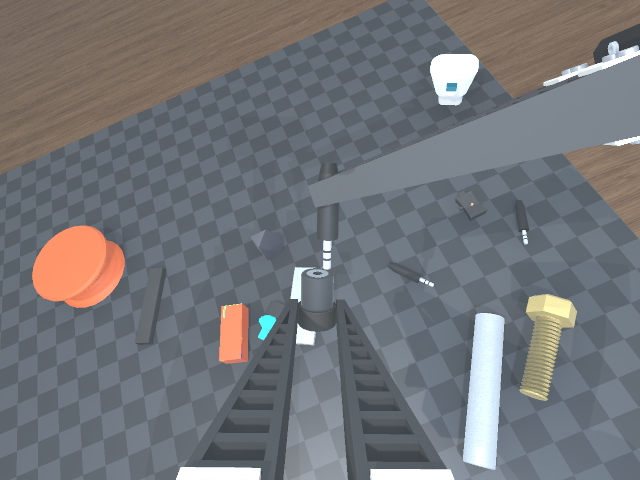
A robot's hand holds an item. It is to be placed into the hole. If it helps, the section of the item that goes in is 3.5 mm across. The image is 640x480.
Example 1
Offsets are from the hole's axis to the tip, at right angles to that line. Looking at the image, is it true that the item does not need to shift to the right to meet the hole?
Yes
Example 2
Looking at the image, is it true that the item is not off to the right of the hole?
No
